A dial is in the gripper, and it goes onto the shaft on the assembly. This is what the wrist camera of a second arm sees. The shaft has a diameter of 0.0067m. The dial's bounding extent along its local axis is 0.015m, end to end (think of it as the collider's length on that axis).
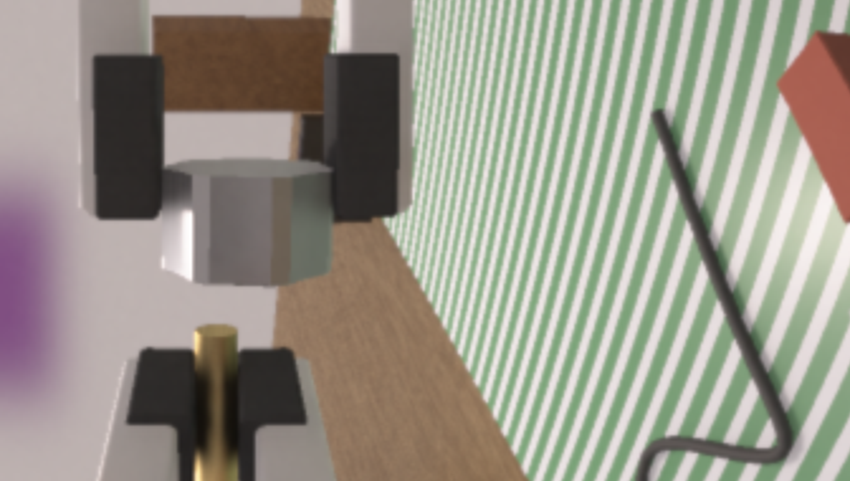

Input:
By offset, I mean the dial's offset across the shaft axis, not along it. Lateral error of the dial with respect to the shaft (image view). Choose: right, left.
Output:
Right
